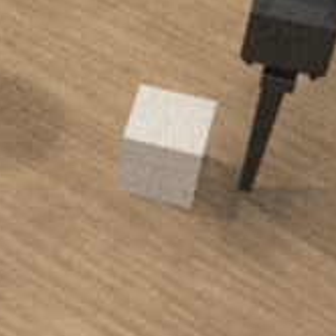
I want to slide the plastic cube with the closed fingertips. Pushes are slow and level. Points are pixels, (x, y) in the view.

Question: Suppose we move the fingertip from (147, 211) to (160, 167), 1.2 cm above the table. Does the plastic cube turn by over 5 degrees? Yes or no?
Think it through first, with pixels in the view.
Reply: In the view, it goes mostly up.
The center of mass is at (165, 146). Projected to the push's height, it's at (163, 154).
The push's line passes through the center of mass.
Pushing up, through the center of mass, slides it with almost no turn.
Answer: No
